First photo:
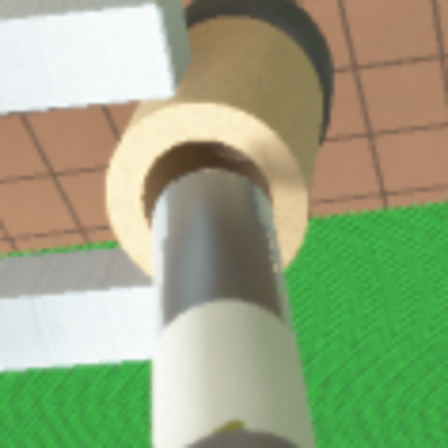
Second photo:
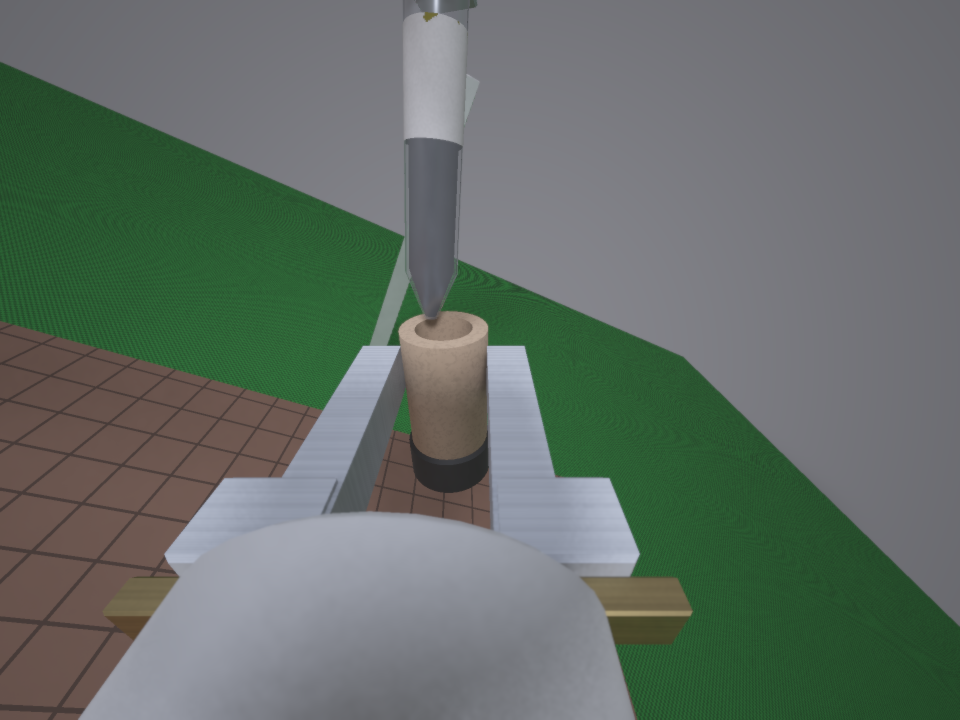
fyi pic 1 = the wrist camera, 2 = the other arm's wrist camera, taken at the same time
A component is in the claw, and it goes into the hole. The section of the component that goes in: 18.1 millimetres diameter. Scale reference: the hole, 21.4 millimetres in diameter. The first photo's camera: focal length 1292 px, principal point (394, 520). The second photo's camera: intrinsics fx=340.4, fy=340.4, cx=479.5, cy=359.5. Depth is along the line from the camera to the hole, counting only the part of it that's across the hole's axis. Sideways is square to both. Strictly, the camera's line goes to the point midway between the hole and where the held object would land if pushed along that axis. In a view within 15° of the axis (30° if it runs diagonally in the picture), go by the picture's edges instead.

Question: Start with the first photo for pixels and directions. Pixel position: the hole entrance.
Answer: (207, 204)
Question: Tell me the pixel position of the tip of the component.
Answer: (209, 181)
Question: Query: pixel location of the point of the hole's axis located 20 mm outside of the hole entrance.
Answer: (191, 255)
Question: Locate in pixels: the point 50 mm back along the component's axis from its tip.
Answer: (225, 344)
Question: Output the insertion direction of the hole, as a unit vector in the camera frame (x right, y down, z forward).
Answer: [0.00, -0.58, 0.82]
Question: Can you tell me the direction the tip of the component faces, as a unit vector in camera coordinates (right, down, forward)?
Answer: [-0.15, -0.62, 0.77]
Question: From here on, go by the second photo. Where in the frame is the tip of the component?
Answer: (430, 317)
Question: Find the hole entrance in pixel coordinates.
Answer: (443, 327)
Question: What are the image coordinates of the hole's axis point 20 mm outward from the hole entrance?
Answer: (440, 274)
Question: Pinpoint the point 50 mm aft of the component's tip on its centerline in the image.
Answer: (433, 163)
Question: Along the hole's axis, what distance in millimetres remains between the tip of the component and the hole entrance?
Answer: 3 mm
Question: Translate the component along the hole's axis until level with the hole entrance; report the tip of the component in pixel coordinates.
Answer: (431, 325)
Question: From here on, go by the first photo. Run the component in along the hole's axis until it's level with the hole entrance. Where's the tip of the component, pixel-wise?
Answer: (212, 174)
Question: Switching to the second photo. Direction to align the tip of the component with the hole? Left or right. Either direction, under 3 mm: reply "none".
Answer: Right
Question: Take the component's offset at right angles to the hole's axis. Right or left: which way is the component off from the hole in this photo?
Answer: It's off to the left.
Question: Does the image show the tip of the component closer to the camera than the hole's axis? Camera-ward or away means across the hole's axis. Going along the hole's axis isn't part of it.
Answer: No
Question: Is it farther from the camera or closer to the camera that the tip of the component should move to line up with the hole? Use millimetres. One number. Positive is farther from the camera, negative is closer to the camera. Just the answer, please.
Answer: -2
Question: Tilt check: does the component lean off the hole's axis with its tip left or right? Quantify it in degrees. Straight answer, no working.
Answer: Left, 5 deg
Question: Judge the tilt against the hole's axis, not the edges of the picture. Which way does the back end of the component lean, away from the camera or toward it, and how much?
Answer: Away from the camera, 8 degrees.
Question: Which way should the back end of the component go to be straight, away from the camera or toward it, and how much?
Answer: Toward the camera, 8 degrees.
